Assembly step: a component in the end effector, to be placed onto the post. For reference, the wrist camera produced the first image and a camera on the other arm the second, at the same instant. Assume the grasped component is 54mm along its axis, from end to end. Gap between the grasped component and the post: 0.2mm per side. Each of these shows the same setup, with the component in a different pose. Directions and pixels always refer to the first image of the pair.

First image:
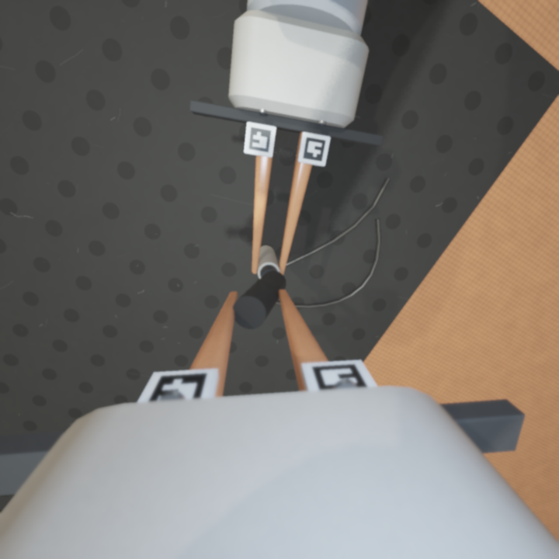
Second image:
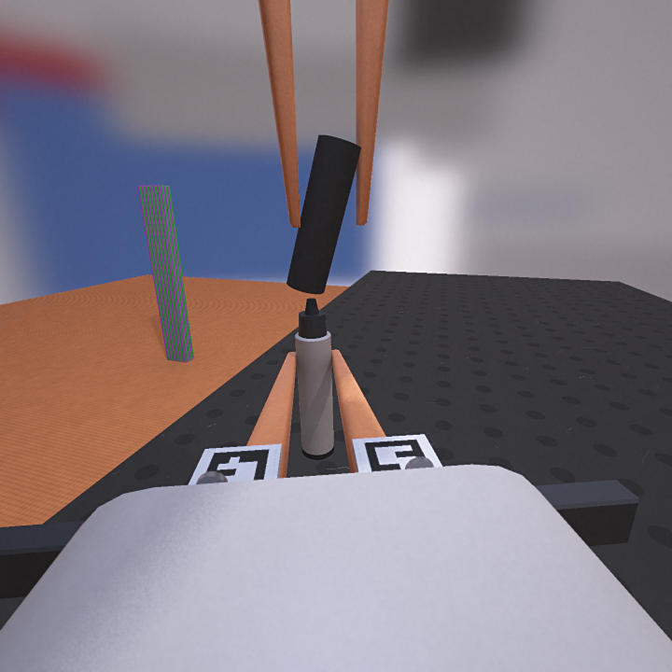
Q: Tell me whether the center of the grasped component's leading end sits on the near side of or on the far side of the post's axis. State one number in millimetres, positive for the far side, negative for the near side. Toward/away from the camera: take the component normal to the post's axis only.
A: 0.3
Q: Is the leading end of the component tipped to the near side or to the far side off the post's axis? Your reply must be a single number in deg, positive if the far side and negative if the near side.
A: 7
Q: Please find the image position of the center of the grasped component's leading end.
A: (273, 282)
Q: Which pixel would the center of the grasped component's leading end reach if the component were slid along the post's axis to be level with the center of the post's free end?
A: (273, 280)

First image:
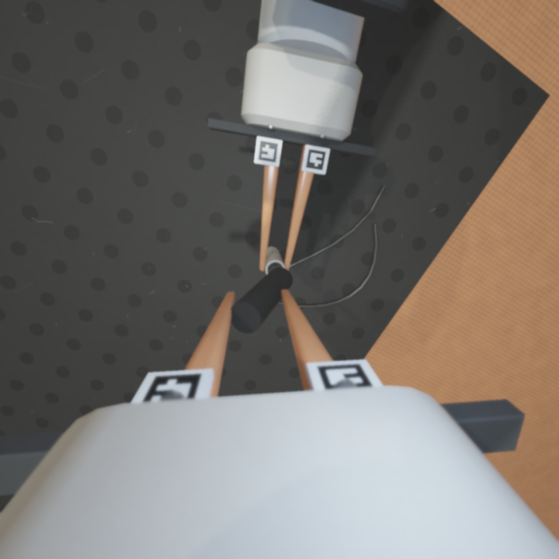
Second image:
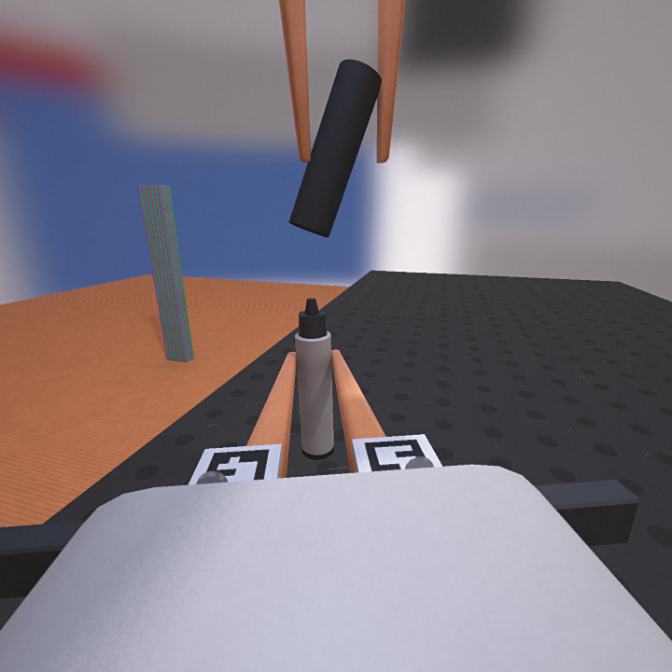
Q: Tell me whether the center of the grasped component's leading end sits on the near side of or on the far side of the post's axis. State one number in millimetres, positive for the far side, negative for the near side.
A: -5.4
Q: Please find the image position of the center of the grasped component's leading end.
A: (280, 278)
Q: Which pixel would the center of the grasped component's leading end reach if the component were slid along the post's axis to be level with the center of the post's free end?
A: (277, 267)

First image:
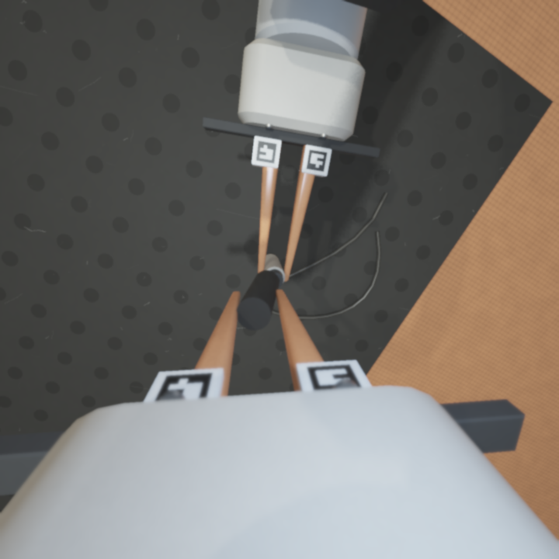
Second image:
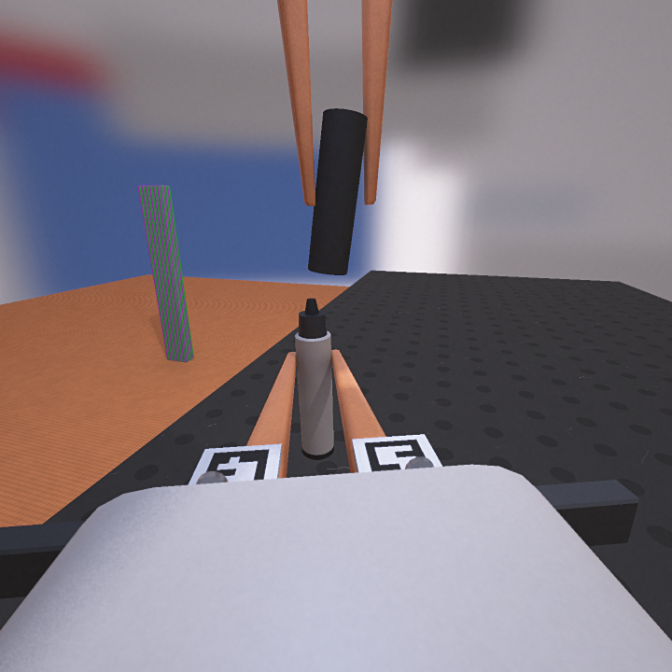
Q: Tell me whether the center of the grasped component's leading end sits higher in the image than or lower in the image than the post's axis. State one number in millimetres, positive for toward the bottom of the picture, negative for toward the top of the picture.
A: -3.8
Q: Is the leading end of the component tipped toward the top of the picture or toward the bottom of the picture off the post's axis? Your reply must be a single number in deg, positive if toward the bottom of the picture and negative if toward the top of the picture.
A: 0
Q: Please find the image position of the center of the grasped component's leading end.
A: (266, 282)
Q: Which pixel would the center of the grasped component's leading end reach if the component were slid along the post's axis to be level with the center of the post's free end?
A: (266, 277)

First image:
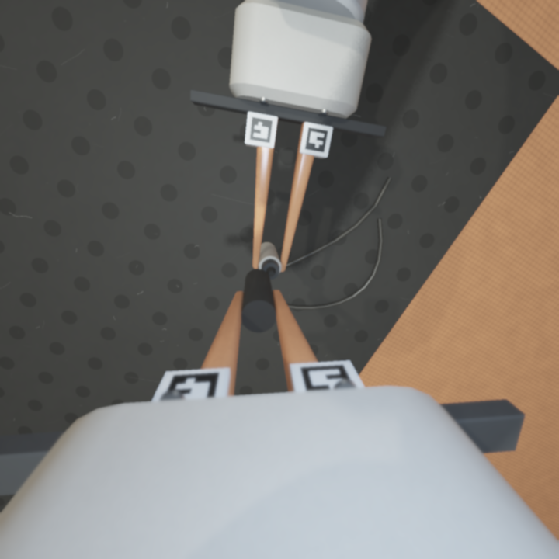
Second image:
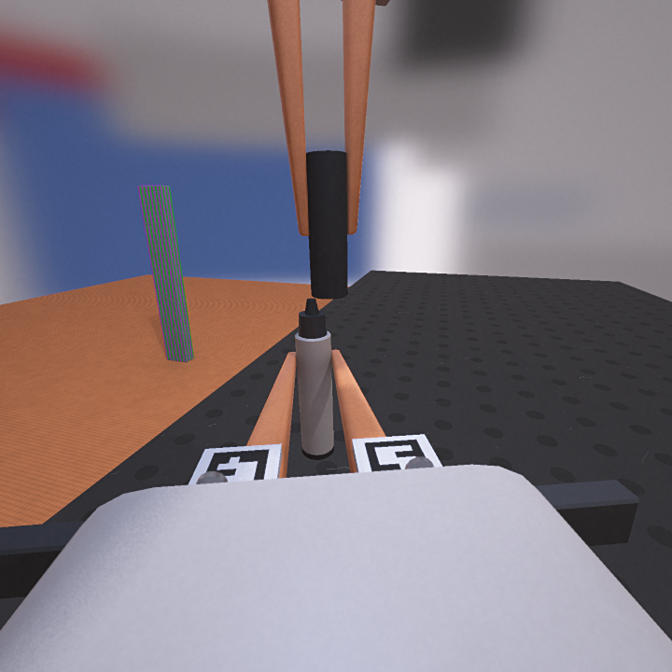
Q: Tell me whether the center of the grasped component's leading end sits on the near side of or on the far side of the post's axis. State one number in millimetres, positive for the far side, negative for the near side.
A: 3.5
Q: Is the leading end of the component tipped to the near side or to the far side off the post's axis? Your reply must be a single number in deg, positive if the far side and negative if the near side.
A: 0
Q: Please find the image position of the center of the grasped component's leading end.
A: (257, 280)
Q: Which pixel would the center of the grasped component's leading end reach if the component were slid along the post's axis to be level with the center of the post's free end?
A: (257, 280)

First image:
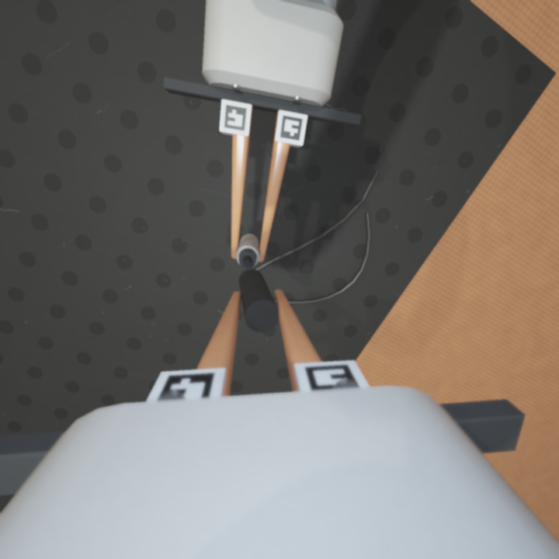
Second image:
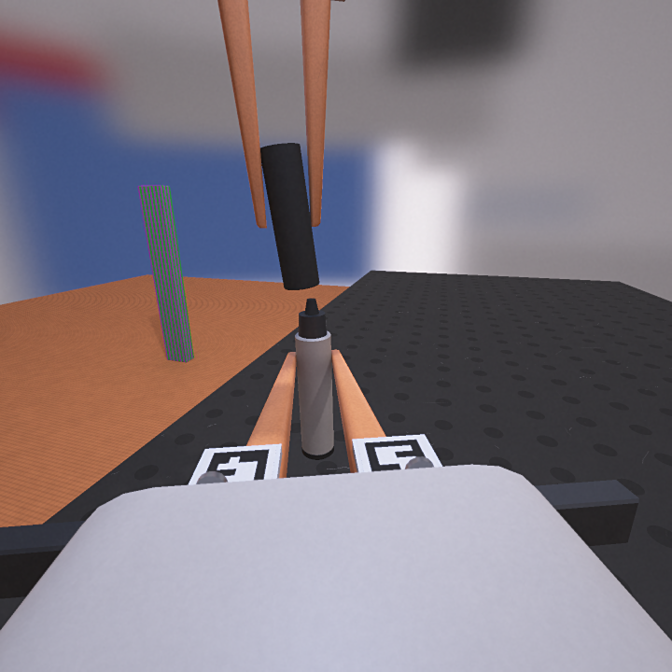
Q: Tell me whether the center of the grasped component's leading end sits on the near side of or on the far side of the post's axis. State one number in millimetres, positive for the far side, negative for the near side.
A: 10.8
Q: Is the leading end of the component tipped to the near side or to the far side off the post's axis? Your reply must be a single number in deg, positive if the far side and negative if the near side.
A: 1
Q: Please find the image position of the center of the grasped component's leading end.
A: (251, 281)
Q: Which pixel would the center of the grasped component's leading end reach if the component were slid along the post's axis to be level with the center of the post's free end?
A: (251, 279)

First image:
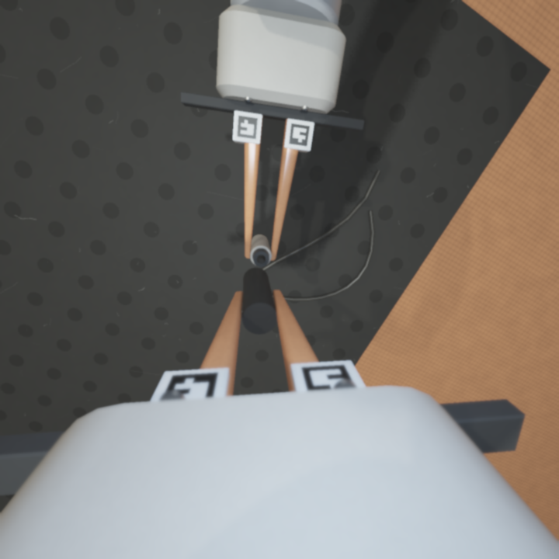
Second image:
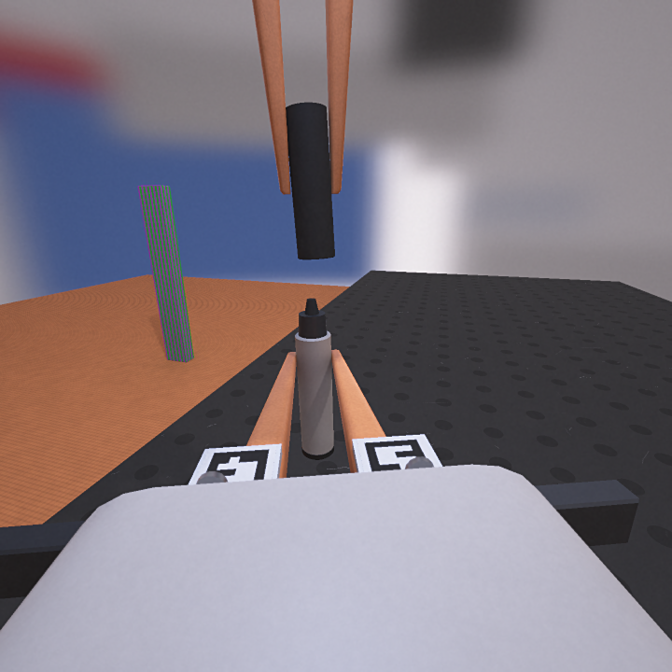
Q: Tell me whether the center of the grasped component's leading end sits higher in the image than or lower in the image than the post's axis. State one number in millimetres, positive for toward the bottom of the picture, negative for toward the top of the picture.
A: 7.7
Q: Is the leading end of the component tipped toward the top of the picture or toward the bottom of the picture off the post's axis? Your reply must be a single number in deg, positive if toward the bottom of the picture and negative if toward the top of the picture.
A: -2
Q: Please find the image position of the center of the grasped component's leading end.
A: (255, 279)
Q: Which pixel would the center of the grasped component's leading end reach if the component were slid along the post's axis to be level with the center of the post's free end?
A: (255, 272)
